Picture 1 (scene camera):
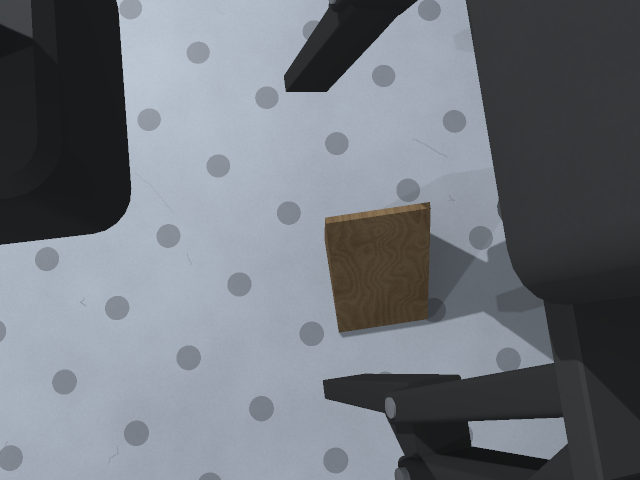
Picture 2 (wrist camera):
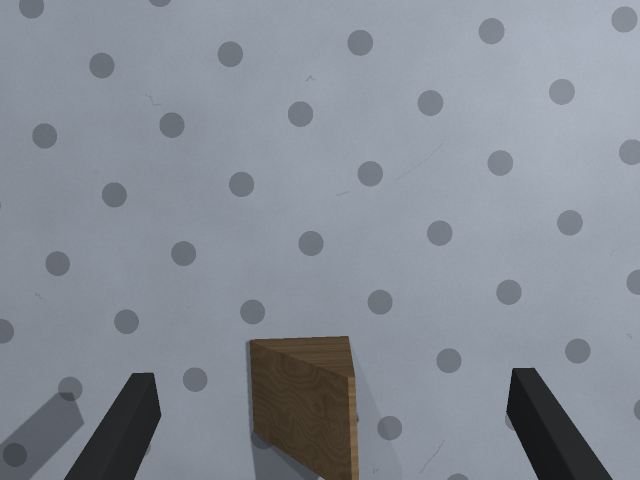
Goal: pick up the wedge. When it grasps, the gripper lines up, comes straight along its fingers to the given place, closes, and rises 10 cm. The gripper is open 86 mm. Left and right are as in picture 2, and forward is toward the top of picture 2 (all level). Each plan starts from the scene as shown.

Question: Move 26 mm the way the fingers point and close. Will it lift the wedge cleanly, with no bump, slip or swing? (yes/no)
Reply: no

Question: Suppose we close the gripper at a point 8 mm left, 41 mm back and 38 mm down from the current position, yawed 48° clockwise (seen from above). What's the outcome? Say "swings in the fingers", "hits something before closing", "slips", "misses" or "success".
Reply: slips

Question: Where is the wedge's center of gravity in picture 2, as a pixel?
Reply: [314, 398]

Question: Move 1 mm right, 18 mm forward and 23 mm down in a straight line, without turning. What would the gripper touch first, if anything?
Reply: Nothing
